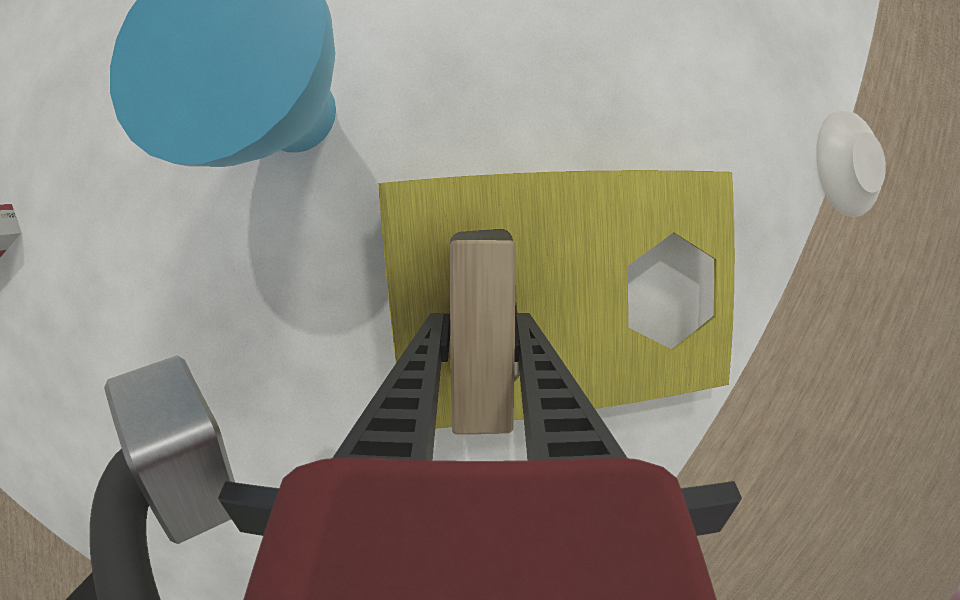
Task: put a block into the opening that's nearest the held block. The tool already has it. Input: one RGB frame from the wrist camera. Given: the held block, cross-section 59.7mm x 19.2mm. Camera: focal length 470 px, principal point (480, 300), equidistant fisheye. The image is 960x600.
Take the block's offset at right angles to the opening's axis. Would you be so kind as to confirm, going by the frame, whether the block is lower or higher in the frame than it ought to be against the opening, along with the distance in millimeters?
Lower, 1.3 mm
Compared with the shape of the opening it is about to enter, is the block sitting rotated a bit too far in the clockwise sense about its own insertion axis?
Yes
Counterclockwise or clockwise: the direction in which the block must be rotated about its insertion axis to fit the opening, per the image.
counterclockwise
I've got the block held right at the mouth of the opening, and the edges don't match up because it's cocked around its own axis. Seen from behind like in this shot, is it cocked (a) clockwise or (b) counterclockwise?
a
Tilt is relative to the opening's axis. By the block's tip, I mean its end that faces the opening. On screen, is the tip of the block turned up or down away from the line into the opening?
down
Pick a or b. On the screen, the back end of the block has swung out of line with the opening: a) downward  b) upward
b
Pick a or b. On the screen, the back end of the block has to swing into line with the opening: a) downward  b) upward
a
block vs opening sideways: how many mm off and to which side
5.5 mm, left
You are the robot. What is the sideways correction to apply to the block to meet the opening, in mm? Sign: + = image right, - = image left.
+5.5 mm
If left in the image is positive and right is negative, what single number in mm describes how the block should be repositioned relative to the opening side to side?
-5.5 mm
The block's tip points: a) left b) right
b
